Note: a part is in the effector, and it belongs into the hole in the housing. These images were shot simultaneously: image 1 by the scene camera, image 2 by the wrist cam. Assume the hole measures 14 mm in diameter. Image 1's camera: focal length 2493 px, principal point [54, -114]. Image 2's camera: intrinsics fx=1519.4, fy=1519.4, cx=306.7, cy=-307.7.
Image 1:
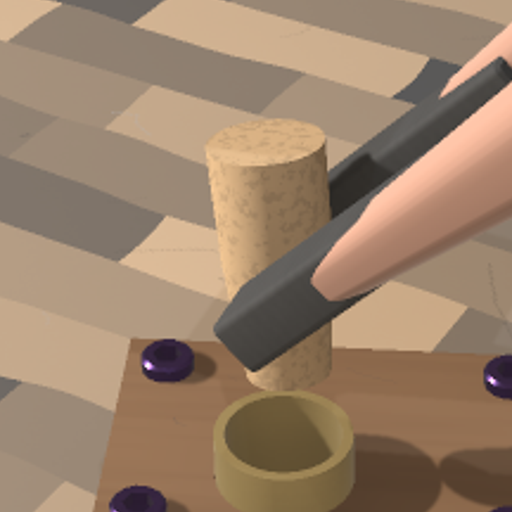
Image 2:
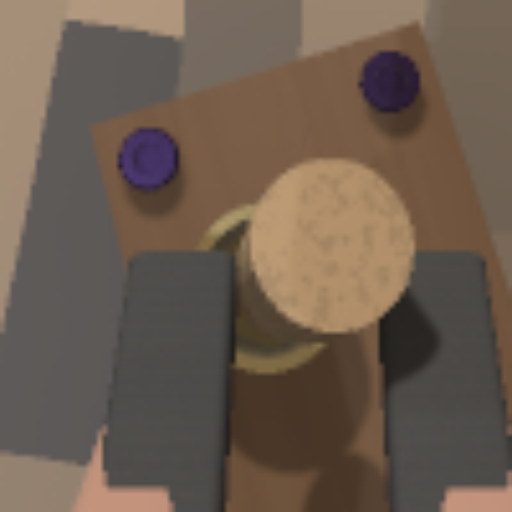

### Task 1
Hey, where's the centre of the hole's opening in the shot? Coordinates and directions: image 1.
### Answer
[283, 433]
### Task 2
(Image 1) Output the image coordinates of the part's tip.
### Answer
[289, 371]
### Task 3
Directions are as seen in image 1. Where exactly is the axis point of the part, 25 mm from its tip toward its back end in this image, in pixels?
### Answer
[268, 175]
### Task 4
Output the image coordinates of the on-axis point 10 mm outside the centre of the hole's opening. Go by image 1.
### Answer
[281, 365]
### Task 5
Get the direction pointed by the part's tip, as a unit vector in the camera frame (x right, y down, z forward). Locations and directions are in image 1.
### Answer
[0.12, 0.95, 0.27]
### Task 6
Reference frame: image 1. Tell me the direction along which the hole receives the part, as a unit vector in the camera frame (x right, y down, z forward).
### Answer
[0.07, 0.89, 0.45]
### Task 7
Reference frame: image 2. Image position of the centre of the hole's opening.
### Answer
[266, 286]
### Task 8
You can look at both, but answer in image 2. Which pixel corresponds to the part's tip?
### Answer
[286, 288]
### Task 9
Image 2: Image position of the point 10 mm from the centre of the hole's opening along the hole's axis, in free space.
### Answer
[264, 287]
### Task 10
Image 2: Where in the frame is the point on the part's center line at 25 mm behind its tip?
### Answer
[325, 250]
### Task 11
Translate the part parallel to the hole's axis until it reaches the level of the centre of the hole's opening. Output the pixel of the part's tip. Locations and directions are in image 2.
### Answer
[287, 287]
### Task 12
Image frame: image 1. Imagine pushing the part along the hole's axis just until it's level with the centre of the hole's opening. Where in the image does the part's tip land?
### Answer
[290, 422]
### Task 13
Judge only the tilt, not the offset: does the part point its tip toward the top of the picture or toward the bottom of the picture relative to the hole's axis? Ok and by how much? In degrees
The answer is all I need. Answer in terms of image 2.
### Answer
down, 8°
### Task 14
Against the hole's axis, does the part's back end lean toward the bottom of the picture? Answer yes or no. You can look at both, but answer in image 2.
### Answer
no
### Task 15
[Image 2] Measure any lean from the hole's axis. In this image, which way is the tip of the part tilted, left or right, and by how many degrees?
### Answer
Left, 8 degrees
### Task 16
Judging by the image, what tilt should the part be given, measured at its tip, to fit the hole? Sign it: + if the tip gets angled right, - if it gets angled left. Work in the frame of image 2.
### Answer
8°
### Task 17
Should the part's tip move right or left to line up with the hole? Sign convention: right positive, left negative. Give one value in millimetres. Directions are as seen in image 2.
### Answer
-2.2
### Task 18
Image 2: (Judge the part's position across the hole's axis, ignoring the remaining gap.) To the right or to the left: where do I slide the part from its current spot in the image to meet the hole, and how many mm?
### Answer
To the left, 2.2 mm
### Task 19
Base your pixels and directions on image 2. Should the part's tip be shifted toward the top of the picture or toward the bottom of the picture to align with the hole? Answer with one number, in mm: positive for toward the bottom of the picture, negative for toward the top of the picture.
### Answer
-0.1
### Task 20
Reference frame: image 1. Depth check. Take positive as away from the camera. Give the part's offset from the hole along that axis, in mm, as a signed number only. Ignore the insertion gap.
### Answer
+2.0
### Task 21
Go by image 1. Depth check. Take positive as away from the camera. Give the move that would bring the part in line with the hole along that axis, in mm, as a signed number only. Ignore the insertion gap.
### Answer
-2.0
